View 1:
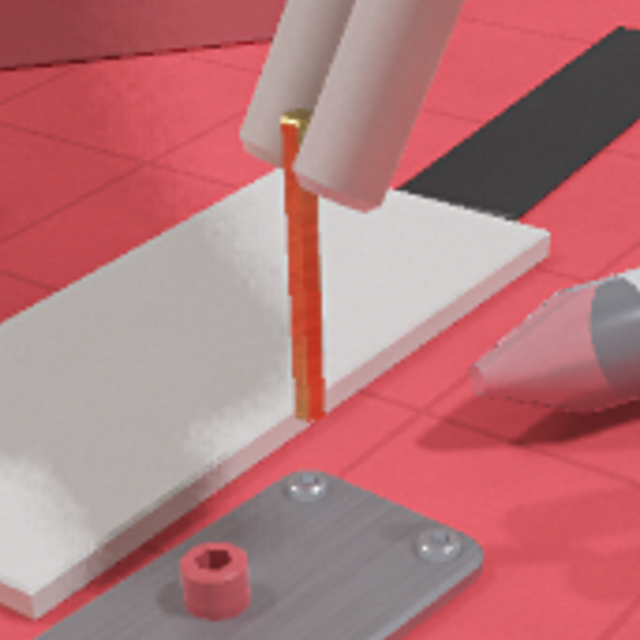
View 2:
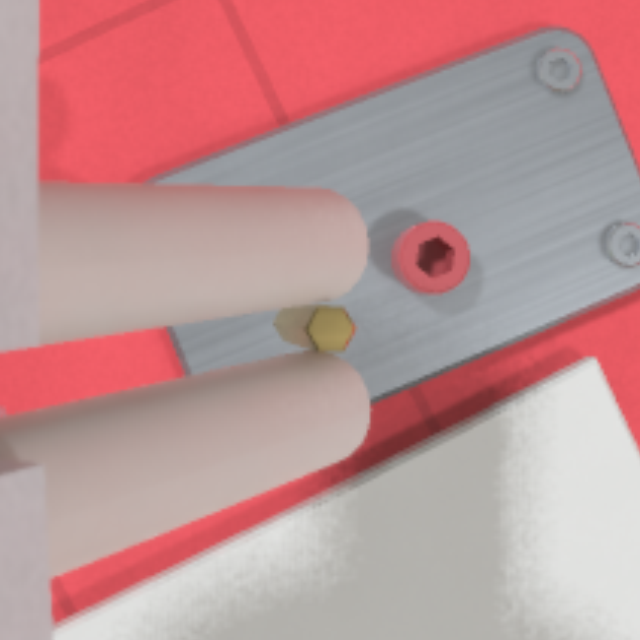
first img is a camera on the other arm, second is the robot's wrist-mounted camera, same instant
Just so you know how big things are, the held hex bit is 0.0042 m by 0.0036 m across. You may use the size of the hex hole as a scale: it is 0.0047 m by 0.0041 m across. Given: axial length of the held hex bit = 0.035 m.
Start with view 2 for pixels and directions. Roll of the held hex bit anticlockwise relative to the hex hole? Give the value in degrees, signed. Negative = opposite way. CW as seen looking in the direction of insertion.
-21
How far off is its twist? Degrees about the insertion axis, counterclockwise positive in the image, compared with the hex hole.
-21
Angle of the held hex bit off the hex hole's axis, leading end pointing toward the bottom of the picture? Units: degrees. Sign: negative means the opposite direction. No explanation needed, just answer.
0
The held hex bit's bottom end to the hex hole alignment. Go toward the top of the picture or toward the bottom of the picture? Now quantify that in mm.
up, 7.1 mm
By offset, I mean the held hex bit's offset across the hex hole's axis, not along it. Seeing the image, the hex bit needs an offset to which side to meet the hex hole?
The right
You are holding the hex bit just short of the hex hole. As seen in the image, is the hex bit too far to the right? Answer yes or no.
No
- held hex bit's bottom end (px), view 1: (310, 414)
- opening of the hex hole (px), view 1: (213, 559)
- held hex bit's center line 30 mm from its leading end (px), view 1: (300, 165)
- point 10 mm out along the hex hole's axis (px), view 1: (205, 487)
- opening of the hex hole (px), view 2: (435, 257)
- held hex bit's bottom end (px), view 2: (292, 322)
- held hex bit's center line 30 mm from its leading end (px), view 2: (323, 328)
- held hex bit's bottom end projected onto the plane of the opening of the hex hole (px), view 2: (283, 321)
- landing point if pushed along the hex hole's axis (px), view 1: (314, 491)
